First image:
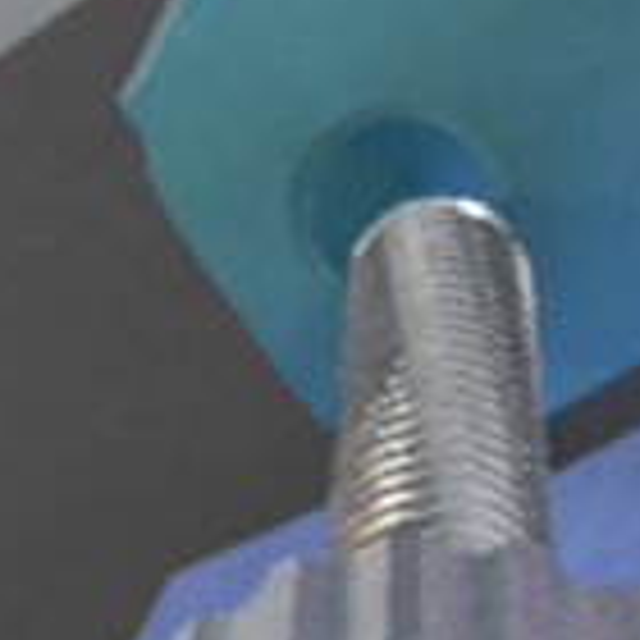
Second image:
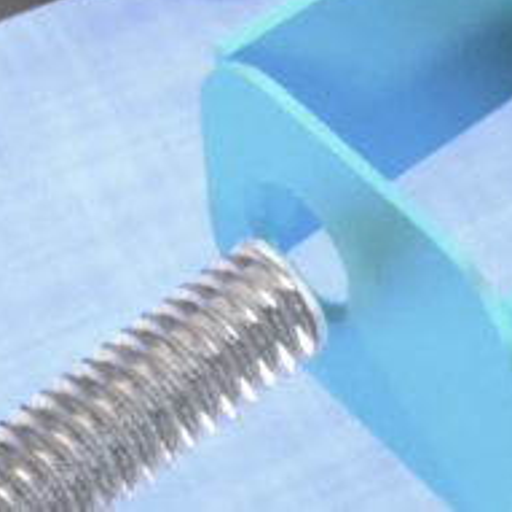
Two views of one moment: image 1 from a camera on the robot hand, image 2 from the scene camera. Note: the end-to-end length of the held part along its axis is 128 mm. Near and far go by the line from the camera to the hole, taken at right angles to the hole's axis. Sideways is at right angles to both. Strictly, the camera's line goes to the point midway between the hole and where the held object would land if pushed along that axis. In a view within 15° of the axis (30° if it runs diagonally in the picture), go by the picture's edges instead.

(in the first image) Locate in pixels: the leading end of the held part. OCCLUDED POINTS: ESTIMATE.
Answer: [440, 282]
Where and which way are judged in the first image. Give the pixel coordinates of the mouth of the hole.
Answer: [400, 214]
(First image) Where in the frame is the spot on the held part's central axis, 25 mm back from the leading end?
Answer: [439, 374]
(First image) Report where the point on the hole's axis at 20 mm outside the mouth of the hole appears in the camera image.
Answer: [388, 282]
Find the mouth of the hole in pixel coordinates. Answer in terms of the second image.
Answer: [296, 248]
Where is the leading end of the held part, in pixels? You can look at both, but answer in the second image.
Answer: [285, 292]
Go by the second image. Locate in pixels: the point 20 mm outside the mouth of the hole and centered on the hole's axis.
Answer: [183, 324]
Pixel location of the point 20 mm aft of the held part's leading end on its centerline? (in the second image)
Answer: [178, 374]
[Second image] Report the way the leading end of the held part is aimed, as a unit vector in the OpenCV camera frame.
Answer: [0.70, -0.48, 0.52]
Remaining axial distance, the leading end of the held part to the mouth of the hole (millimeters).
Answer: 2.3 mm
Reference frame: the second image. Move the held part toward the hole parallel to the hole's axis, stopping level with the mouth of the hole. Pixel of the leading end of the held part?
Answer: [298, 283]
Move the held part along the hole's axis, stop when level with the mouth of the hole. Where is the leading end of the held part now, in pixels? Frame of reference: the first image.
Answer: [441, 275]
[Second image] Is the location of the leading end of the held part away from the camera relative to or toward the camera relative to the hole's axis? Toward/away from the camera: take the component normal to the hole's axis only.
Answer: away
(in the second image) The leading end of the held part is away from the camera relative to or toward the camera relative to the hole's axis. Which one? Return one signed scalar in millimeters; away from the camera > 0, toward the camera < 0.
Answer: +6.7
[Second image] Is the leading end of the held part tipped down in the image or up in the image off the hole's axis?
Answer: up
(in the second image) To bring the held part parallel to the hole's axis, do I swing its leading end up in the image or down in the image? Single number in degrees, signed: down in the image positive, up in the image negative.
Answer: +3
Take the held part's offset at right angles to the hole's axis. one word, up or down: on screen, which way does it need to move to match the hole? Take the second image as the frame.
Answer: up
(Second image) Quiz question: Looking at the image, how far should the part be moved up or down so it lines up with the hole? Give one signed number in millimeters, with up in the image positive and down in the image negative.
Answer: +4.3 mm
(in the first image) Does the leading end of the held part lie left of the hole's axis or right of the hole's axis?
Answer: right
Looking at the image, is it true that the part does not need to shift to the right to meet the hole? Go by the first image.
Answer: Yes
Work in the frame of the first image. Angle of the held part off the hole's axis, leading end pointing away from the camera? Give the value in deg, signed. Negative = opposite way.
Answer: +1
